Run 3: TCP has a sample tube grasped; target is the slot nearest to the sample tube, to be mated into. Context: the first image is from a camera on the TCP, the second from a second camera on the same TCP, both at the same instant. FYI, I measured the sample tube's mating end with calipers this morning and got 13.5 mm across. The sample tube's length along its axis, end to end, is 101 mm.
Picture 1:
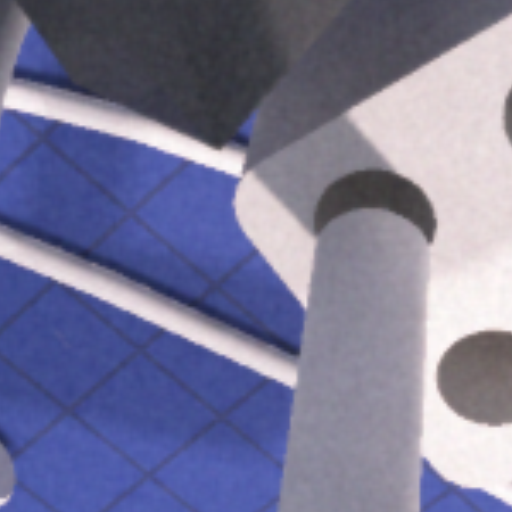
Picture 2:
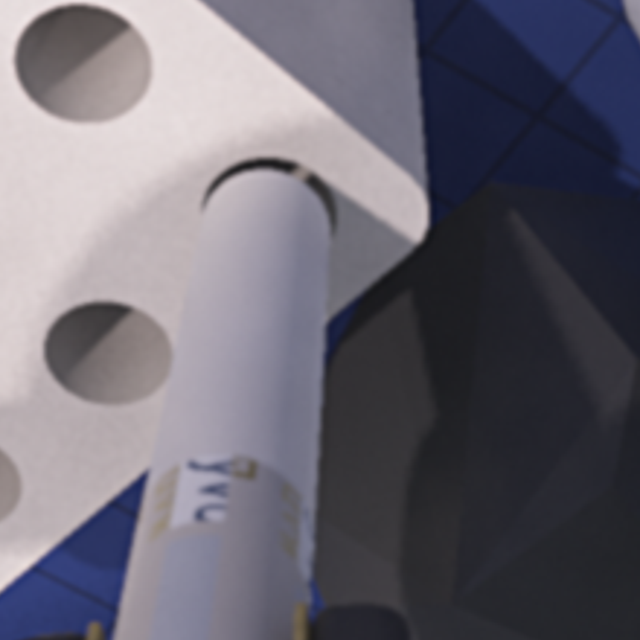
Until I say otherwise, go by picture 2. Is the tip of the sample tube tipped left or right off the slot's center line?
Right

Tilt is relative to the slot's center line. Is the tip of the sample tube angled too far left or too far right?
Too far right

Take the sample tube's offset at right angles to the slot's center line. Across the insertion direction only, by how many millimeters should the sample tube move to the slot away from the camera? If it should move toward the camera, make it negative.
+1 mm

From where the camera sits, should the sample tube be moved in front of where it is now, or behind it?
behind

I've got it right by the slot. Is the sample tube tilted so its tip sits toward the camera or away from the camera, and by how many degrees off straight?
Tip away from the camera, 9.2°

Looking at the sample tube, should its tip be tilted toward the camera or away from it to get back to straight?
toward

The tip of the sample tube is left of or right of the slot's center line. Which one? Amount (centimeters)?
0.0 cm
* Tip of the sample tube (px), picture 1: (373, 248)
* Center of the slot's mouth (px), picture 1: (374, 223)
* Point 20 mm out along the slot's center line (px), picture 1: (365, 321)
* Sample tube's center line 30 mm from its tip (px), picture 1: (354, 448)
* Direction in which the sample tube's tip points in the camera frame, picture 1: [0.08, -0.55, 0.83]
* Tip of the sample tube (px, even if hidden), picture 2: (266, 225)
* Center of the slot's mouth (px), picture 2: (269, 214)
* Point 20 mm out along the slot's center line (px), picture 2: (261, 340)
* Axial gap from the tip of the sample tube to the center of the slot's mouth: 0.4 cm
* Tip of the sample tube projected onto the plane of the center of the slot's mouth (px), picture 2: (267, 204)
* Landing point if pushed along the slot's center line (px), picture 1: (374, 232)
